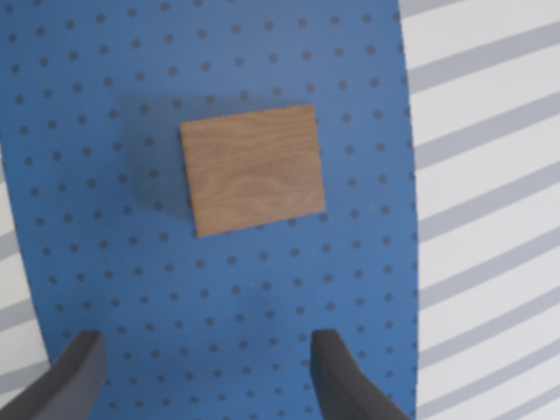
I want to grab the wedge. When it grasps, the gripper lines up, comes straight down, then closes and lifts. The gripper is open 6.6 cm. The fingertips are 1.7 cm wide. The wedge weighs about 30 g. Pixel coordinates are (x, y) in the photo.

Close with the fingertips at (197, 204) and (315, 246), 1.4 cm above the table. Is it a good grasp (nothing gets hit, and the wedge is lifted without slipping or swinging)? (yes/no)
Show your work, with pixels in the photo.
Way in: a finger hits the wedge at (194, 212).
Answer: no
